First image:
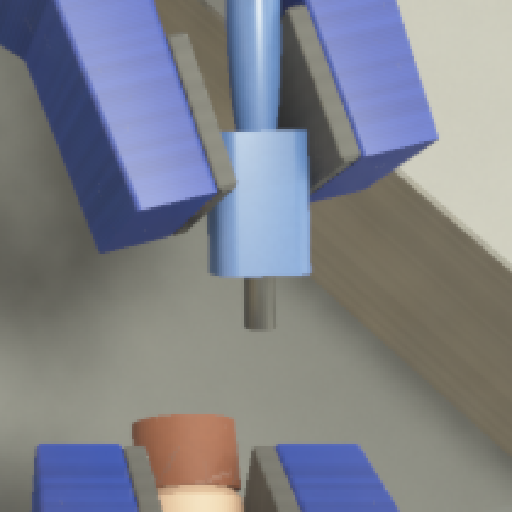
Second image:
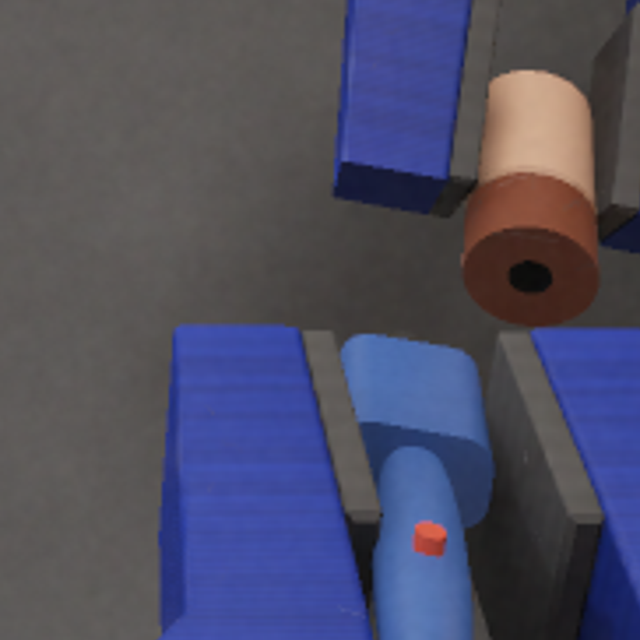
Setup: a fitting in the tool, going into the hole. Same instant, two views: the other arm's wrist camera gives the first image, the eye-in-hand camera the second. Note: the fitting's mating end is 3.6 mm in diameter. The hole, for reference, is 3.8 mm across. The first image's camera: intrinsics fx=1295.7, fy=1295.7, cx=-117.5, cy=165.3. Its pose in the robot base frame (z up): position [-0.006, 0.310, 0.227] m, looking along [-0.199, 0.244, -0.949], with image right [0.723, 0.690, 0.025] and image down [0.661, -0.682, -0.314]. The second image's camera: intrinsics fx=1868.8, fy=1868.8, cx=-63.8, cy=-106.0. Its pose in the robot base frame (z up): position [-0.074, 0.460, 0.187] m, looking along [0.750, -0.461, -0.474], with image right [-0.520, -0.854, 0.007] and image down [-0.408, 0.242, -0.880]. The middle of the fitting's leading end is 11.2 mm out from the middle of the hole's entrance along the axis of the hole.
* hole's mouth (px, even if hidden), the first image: (182, 423)
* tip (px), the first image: (260, 328)
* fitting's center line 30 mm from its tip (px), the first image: (254, 70)
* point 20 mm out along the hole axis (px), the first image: (168, 253)
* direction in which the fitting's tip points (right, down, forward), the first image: [0.02, 1.00, 0.01]
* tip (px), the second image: (404, 350)
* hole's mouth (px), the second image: (530, 277)
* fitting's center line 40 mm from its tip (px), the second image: (422, 599)
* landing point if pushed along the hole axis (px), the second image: (410, 262)
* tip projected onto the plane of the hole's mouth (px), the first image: (270, 424)
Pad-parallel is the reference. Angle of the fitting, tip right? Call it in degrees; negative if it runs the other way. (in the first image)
-11
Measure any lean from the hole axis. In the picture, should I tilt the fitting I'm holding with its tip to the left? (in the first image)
No
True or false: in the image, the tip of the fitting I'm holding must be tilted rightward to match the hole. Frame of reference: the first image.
True
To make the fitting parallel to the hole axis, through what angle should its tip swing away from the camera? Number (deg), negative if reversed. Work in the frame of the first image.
-21
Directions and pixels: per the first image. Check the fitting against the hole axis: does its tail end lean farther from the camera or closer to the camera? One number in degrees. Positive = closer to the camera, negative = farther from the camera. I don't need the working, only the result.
21
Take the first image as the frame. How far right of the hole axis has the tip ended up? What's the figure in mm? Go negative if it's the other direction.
10
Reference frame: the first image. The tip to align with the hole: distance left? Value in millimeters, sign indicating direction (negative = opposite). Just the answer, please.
10
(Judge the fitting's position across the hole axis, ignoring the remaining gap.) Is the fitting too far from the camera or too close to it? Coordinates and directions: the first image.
Too far from the camera, by 3 mm.
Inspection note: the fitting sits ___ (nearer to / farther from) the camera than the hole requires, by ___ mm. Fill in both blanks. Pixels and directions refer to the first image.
Farther from, 3 mm
